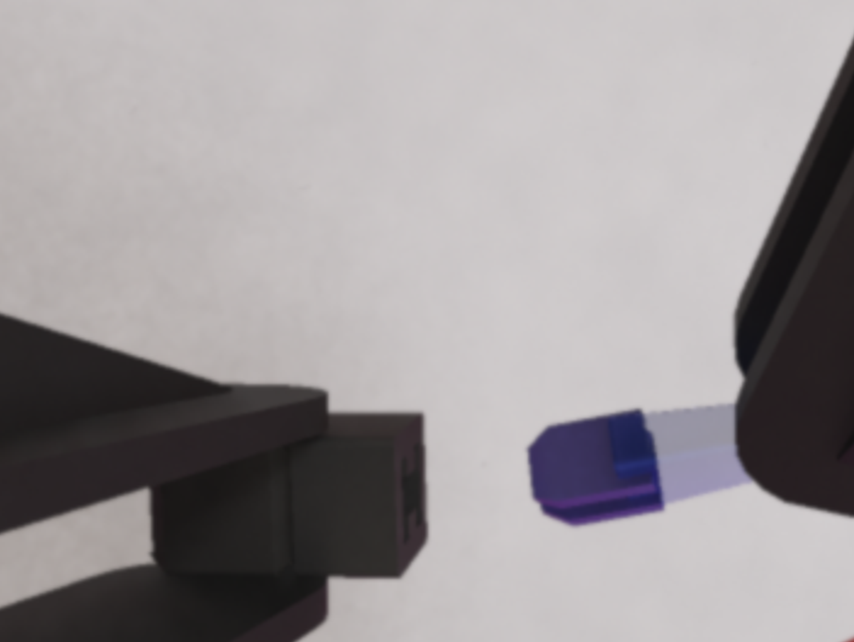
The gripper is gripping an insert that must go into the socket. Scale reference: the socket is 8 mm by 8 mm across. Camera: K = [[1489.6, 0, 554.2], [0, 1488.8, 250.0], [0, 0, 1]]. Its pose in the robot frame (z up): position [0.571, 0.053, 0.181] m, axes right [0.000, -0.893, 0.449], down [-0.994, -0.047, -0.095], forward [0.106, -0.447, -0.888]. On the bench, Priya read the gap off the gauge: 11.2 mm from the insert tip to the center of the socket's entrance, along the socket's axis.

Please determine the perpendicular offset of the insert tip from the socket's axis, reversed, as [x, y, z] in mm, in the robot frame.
[-0.9, 2.4, 3.6]
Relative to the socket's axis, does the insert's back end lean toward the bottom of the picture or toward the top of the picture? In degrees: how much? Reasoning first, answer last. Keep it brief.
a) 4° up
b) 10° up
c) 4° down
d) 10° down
Tip at [535, 481]
10 mm back along its center line: [636, 462]
If it were straight, that would be at [638, 482]
The difference has a component of 19.1 px toward the top of the picture
At about 10.54 px/mm, that's 19.1 / 10.54 = 1.8 mm
Its back end leans asin(1.8 / 10) = 10° that way, so its tip points toward the bottom of the picture
Final answer: b
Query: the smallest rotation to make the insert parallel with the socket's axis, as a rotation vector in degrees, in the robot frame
[2, -6, -9]
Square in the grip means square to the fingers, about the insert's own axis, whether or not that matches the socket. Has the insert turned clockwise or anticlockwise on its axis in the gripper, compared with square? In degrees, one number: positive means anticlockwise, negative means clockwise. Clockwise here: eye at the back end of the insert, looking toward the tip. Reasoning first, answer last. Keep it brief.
Across its tip, its midline runs from [532, 457] to [538, 506]
Square in the fingers, that would run from [534, 460] to [536, 502]
So it's rolled about 16° anticlockwise
Final answer: 16
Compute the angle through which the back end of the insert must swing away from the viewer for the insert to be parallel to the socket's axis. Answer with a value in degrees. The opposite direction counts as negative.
3
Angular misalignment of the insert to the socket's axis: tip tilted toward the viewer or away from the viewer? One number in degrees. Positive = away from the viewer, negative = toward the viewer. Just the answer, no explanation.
3
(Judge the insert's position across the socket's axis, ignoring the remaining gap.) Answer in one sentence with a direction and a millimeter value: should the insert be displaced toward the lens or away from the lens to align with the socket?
It should be displaced 4.3 mm toward the lens.
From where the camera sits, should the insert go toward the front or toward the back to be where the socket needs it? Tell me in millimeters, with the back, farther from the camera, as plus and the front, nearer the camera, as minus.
-4.3 mm
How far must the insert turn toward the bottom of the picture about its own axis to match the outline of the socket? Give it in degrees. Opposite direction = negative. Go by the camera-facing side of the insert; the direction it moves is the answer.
34
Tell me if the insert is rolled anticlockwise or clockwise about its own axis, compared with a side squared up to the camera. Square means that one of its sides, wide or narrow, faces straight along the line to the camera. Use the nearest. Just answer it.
Clockwise
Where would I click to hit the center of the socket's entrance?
[411, 492]
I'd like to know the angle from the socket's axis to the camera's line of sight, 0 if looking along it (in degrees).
78
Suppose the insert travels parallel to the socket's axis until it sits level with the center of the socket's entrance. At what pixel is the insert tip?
[421, 480]
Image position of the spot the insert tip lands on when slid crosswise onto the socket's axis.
[529, 492]
